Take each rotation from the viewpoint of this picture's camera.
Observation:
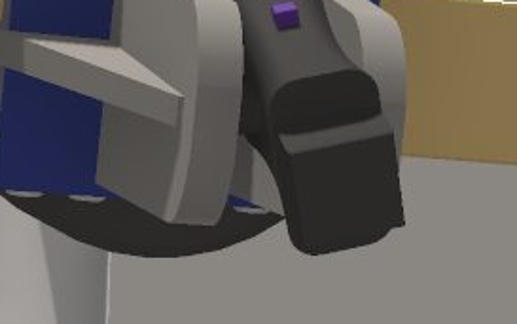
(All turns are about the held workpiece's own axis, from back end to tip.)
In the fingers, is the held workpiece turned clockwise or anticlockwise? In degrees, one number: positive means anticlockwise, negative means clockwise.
+17
